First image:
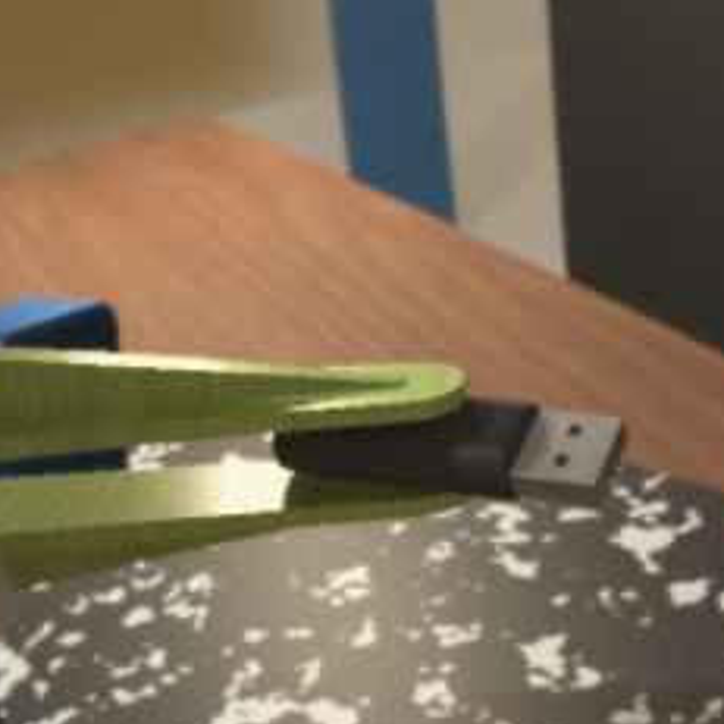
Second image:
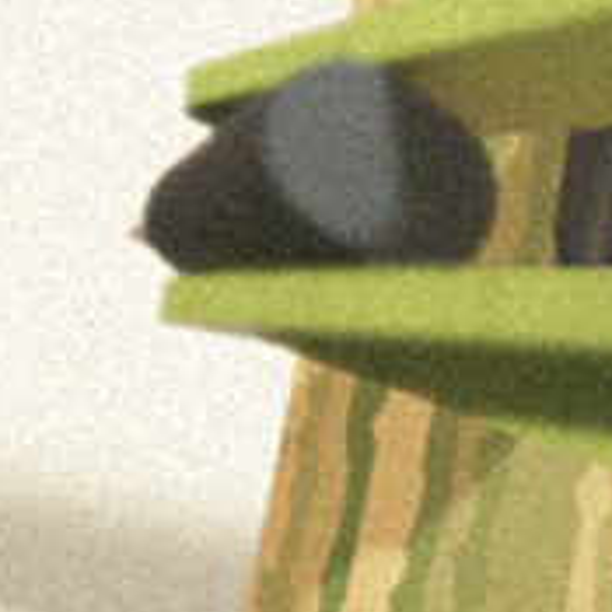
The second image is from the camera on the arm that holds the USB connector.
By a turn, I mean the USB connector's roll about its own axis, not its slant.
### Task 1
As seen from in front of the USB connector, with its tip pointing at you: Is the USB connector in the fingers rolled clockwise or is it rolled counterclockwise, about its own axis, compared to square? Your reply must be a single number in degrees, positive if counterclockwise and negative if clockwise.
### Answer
23
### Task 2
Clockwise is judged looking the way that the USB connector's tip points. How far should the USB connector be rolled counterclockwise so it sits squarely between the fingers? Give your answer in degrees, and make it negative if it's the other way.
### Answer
23
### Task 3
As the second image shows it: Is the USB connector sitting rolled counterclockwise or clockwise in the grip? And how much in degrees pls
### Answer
Clockwise, 23 degrees
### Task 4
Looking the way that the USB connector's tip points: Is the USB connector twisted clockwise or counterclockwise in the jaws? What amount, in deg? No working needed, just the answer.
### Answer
Clockwise, 23 degrees
